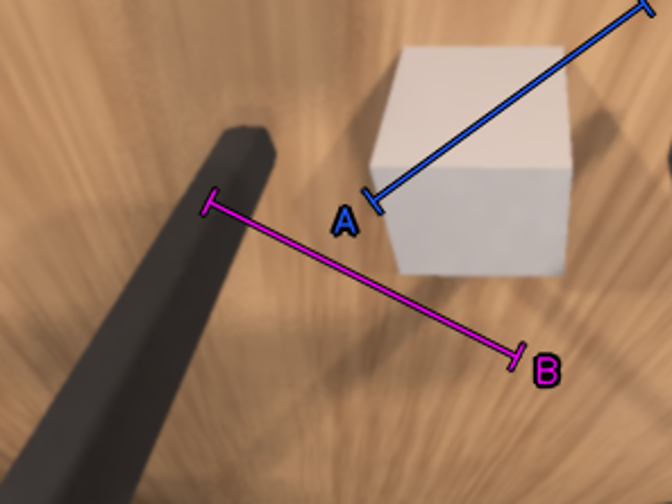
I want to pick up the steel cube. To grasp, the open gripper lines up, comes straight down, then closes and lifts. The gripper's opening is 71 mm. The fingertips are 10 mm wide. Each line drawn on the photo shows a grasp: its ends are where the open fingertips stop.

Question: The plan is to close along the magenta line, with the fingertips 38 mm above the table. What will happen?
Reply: The fingers miss it, and close on air.
